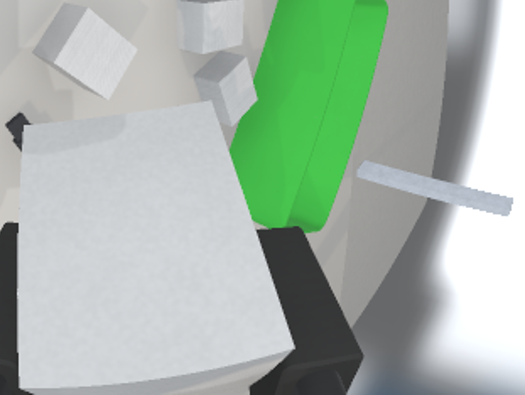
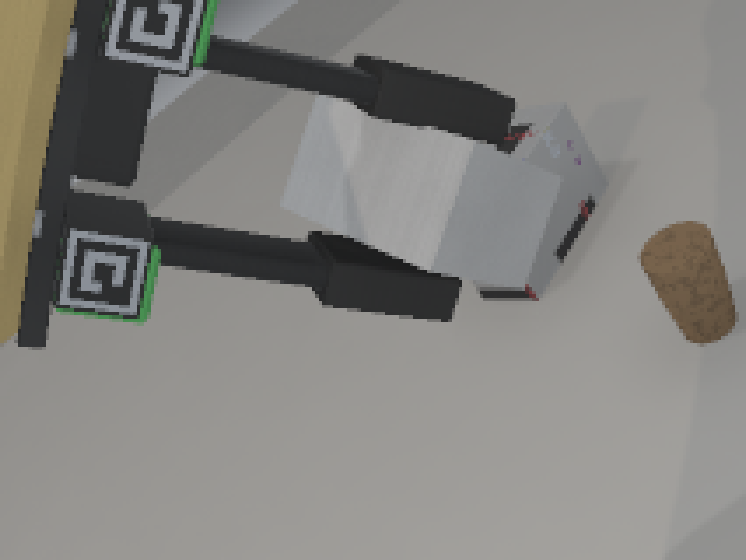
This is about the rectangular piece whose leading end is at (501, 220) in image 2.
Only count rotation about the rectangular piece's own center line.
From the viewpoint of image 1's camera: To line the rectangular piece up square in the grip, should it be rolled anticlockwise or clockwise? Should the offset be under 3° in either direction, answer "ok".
Clockwise
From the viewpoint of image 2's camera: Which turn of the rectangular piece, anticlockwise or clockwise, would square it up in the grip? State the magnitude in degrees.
Anticlockwise, 9°
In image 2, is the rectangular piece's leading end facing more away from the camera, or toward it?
Toward
